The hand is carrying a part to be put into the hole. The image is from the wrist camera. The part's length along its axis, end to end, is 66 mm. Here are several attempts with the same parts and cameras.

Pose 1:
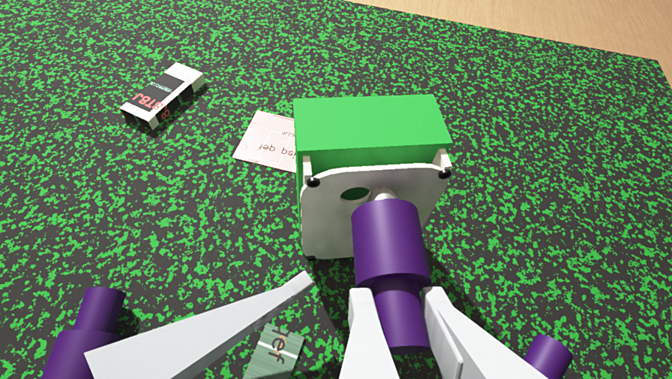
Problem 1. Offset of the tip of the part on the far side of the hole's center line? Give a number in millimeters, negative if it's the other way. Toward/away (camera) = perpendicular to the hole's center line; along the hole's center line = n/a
-2
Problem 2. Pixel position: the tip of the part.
(381, 192)
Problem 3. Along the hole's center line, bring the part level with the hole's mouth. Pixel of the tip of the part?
(380, 188)

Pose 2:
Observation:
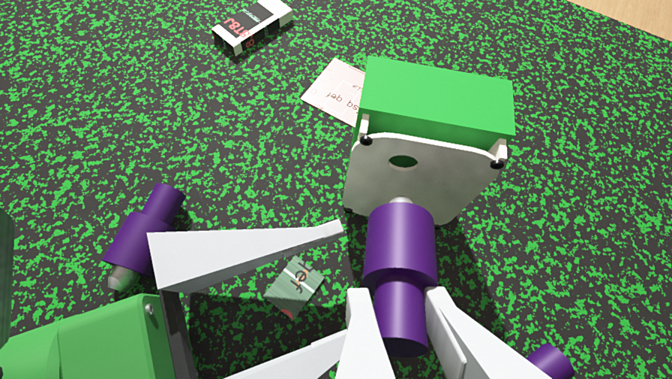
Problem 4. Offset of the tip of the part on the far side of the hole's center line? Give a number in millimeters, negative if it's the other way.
5
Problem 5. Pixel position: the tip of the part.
(400, 201)
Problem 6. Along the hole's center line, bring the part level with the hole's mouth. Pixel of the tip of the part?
(404, 168)

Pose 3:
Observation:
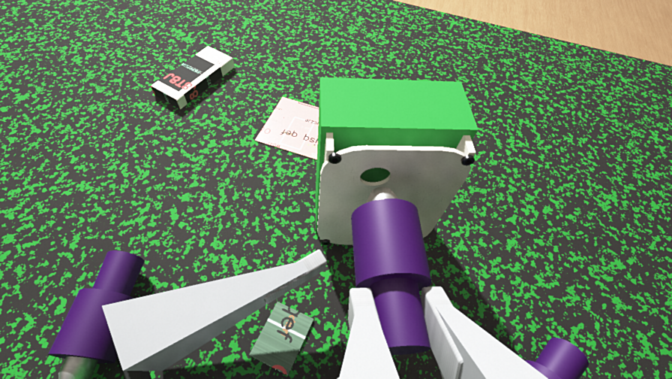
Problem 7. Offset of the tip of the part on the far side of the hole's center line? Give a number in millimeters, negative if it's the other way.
1
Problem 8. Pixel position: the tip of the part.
(381, 192)
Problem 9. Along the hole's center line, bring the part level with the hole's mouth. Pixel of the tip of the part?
(379, 177)

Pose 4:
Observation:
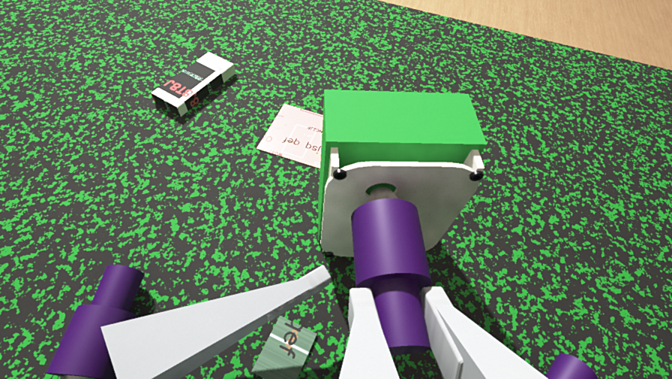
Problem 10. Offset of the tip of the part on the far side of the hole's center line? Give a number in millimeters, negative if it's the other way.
0
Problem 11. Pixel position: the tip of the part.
(381, 192)
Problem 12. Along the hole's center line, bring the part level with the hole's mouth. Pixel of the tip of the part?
(381, 192)

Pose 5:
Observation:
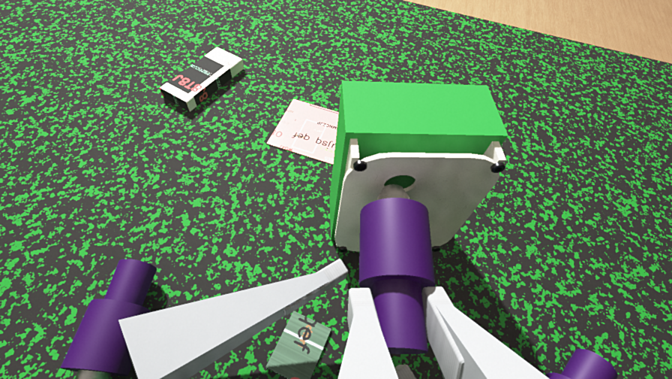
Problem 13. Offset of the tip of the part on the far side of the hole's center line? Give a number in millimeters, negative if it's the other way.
0
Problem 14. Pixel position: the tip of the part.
(392, 189)
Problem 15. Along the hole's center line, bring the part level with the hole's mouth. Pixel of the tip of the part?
(392, 186)

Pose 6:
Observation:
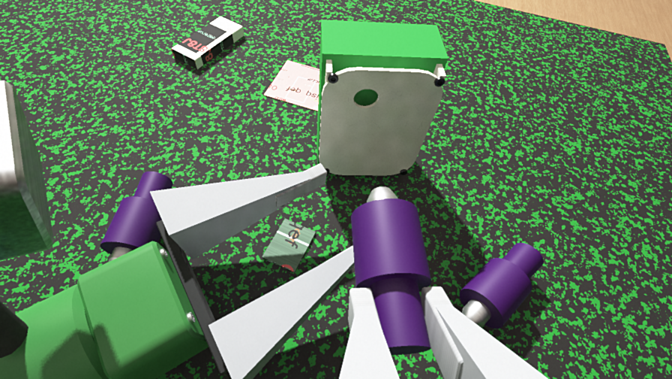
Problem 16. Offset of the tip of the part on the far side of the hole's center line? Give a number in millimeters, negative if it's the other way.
-6
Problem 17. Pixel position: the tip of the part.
(381, 192)
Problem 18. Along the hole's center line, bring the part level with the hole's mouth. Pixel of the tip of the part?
(367, 90)

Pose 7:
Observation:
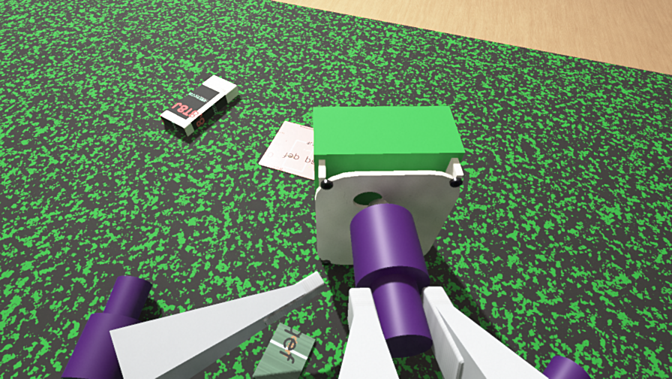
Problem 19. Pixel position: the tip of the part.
(378, 205)
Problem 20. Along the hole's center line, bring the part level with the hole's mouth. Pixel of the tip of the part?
(377, 200)

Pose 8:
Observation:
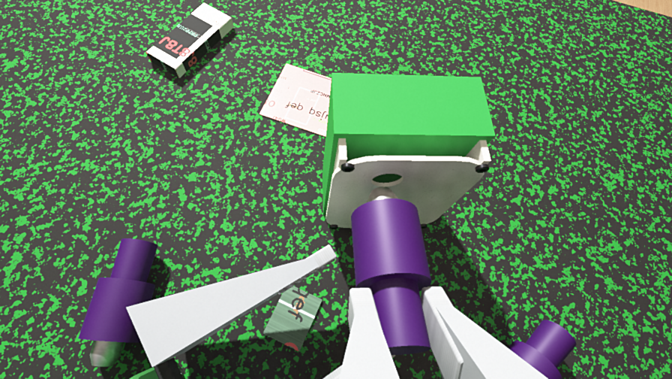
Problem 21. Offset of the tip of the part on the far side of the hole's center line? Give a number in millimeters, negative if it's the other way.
-1
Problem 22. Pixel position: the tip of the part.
(381, 192)
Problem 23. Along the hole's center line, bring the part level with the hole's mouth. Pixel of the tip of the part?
(379, 180)
